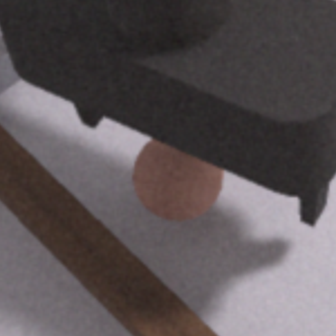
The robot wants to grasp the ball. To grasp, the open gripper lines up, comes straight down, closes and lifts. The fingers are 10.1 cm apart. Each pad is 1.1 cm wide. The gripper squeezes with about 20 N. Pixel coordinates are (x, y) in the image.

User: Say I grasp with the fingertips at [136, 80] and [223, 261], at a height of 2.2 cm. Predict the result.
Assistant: It's held firmly, and lifts cleanly.
